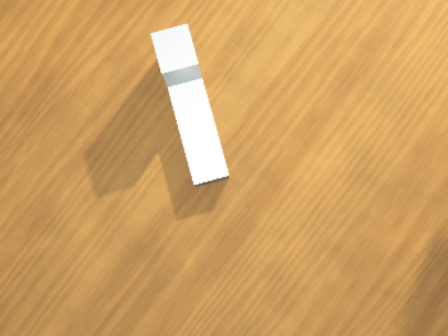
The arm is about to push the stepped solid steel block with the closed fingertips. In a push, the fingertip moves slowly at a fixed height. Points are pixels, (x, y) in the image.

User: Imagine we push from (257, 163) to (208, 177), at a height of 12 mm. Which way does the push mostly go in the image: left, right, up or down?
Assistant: left

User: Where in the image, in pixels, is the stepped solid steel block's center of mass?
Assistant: (187, 92)

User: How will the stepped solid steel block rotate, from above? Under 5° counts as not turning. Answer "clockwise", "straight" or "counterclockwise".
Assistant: clockwise
